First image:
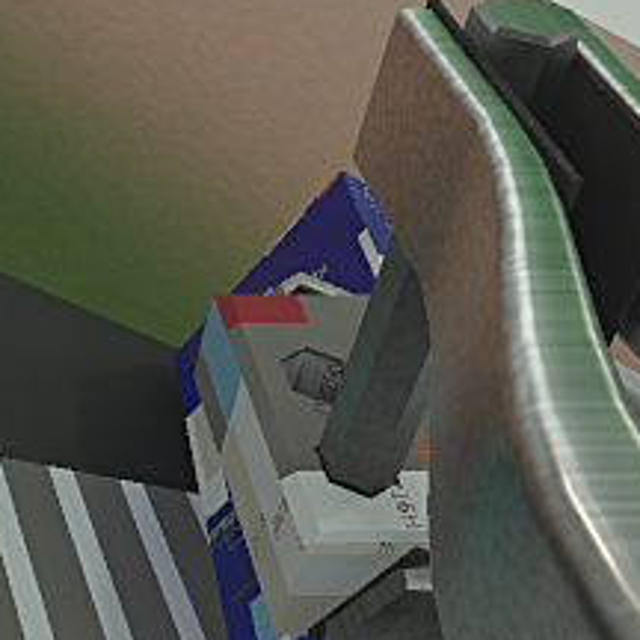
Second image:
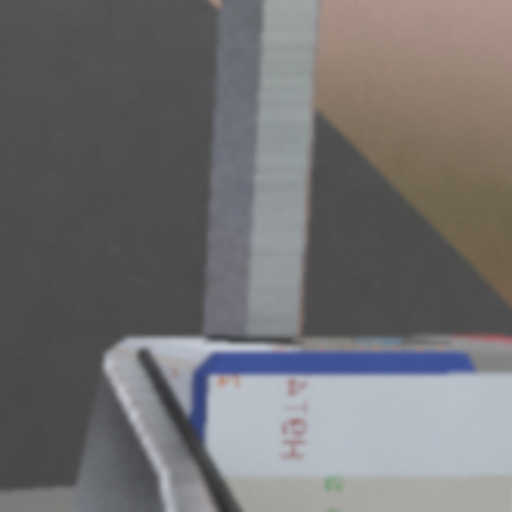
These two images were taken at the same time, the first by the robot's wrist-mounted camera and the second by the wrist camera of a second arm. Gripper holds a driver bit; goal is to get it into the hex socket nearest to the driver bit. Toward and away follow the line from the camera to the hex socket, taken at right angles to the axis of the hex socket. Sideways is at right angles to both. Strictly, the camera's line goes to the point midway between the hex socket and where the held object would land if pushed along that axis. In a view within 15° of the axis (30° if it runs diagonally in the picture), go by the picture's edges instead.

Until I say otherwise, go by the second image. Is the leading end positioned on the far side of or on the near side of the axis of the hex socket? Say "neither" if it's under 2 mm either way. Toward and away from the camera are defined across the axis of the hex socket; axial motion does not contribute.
neither
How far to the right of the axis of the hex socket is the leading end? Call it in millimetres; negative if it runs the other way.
0.0
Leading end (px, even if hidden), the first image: (356, 463)
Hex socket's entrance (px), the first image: (356, 464)
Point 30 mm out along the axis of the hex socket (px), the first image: (430, 268)
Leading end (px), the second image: (252, 340)
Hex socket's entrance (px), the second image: (251, 341)
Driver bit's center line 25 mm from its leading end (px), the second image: (267, 49)
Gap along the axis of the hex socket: 0.1 mm
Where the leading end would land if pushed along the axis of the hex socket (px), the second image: (251, 341)
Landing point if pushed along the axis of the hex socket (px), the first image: (356, 464)
